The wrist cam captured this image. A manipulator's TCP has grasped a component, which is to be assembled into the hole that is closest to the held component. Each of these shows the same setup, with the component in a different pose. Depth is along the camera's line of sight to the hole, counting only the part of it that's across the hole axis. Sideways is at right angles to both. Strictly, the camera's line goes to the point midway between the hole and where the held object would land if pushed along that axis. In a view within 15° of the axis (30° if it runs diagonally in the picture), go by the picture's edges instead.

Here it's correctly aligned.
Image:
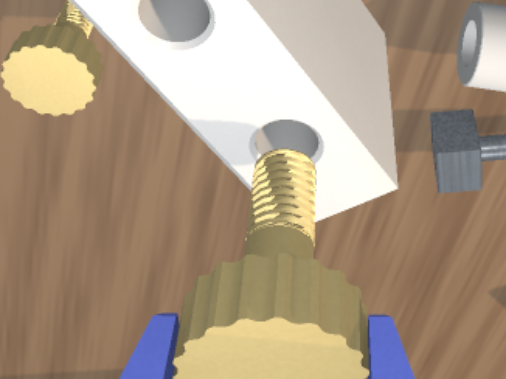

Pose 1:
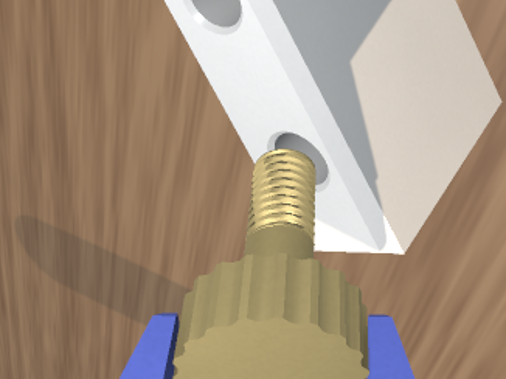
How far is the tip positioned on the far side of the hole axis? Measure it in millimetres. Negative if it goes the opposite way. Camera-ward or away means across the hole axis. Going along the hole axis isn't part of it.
-1.6
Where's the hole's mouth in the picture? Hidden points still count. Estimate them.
[297, 162]
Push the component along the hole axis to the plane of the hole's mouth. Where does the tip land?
[298, 154]

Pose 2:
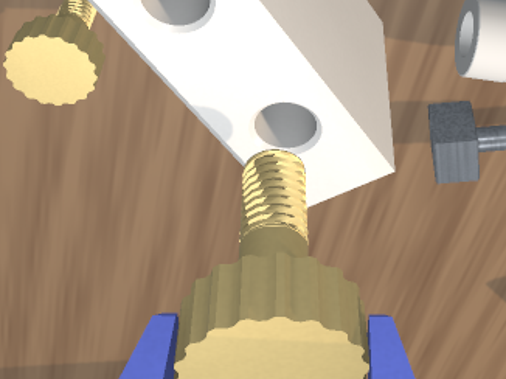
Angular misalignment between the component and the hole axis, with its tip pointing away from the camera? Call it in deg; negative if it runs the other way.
1
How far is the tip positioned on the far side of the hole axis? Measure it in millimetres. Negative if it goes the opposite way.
0.8
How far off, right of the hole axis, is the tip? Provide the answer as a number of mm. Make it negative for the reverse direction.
-1.3
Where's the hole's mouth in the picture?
[285, 129]
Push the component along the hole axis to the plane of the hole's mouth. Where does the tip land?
[277, 132]

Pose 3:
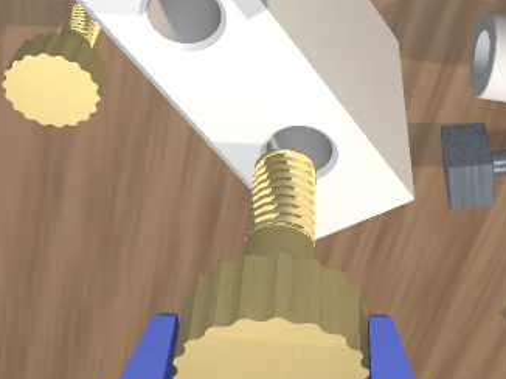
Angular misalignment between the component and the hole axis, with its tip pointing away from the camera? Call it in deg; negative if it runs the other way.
-1
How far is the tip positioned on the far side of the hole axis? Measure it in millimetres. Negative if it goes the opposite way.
3.0
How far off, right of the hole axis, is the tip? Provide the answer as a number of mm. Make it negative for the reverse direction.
-2.1
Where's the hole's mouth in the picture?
[299, 154]
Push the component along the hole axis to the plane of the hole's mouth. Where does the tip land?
[285, 167]

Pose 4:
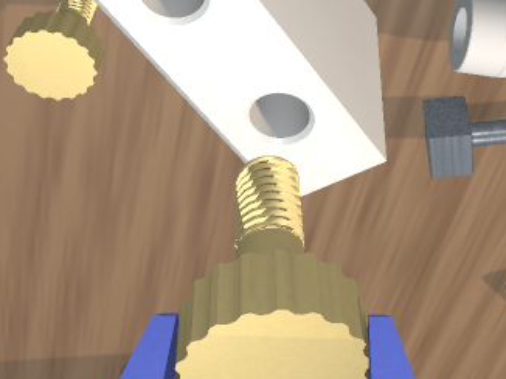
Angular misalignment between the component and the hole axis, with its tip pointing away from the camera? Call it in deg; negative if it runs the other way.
4
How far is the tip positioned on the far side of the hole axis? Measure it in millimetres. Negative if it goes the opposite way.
1.0
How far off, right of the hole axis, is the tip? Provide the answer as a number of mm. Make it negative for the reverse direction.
-1.1
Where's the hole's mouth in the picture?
[279, 119]
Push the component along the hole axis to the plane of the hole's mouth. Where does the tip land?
[272, 123]

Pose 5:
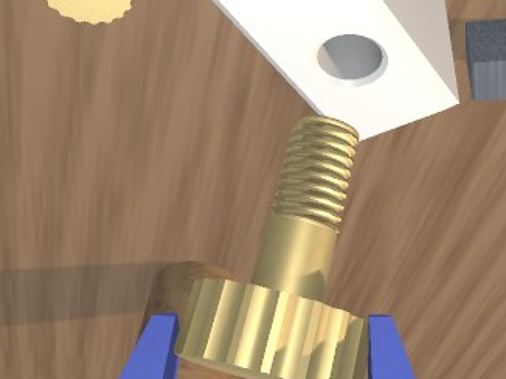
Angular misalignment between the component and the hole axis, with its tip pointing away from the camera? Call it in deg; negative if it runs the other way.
-19
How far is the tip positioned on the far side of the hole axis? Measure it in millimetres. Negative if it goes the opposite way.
0.5
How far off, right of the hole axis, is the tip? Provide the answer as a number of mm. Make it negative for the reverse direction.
-3.3
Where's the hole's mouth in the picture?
[349, 61]
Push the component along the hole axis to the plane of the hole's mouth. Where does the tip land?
[328, 63]

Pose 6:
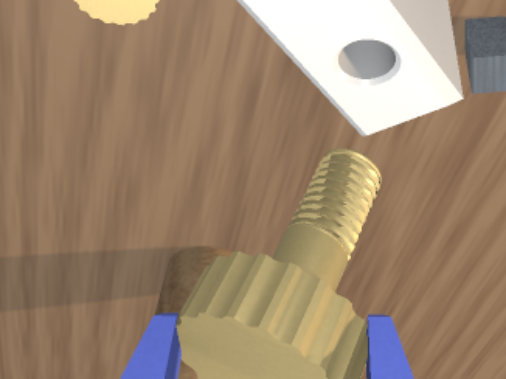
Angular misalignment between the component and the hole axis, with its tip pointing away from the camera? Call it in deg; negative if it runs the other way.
4
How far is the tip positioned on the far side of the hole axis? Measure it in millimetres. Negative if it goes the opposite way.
-2.5
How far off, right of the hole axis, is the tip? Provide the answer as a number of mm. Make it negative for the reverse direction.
-2.9
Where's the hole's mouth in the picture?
[367, 63]
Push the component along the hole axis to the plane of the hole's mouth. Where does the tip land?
[350, 54]

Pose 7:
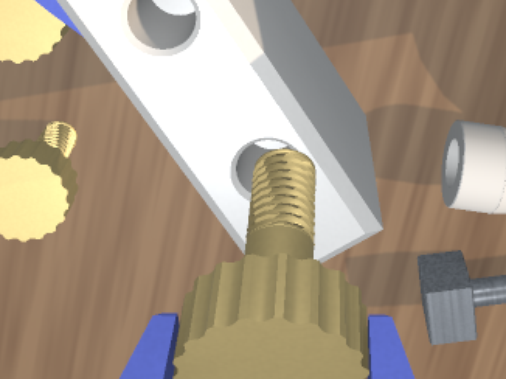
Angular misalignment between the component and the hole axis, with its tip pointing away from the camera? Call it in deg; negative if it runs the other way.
-18
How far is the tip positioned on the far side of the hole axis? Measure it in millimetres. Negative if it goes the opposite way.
-1.9
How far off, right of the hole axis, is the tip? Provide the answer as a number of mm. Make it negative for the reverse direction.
2.6
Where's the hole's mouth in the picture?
[268, 172]
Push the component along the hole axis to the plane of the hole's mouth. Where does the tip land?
[285, 162]
